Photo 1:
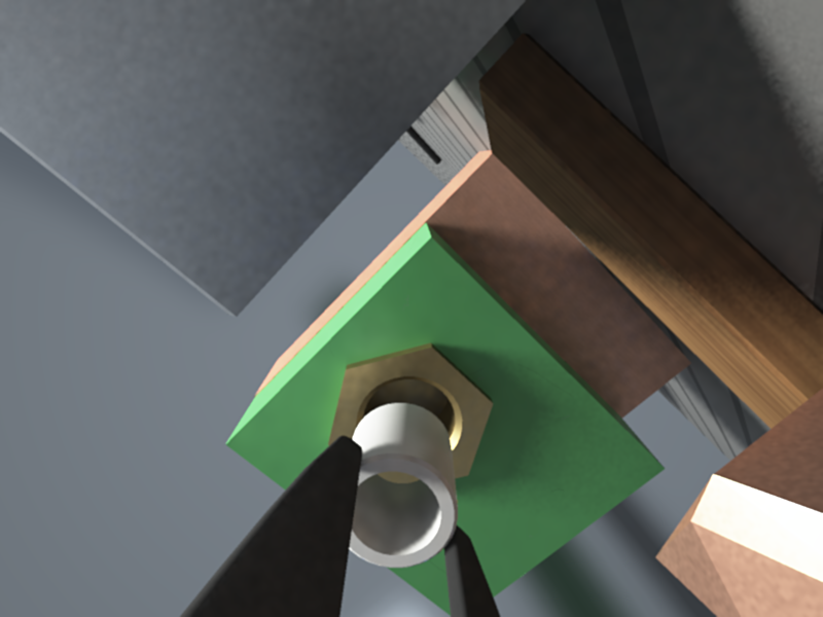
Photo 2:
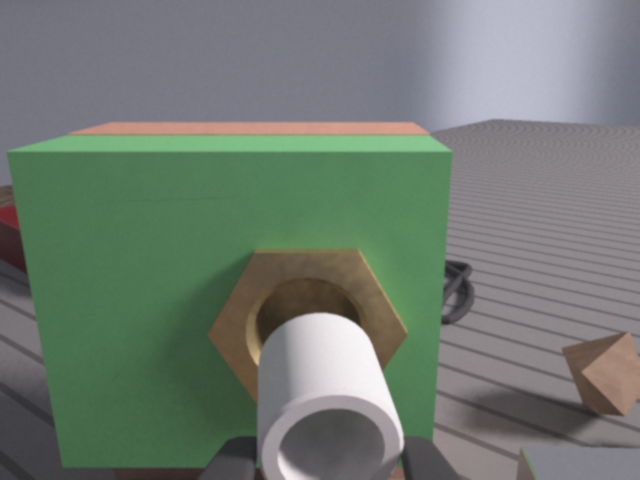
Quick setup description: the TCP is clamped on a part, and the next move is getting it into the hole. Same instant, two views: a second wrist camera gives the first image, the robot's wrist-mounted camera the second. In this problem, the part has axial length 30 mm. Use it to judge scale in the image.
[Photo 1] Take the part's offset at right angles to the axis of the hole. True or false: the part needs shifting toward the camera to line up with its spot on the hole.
False

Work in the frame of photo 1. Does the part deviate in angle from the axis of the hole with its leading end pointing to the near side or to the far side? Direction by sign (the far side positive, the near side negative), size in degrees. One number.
7

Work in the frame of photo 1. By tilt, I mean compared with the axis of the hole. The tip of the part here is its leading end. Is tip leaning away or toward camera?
away

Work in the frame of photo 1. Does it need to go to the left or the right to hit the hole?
right

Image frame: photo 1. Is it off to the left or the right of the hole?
left

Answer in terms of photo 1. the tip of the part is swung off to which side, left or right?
right

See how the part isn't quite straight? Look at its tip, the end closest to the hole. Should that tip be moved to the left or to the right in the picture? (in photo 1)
Left
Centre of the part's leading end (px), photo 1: [401, 450]
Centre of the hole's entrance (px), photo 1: [409, 424]
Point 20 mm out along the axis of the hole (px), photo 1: [410, 462]
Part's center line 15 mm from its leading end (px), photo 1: [398, 478]
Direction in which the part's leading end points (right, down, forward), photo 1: [0.05, -0.19, 0.98]
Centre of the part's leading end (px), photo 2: [316, 365]
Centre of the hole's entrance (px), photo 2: [307, 335]
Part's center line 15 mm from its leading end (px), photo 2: [323, 404]
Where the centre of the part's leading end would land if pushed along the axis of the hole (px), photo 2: [318, 333]
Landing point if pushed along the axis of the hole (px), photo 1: [401, 419]
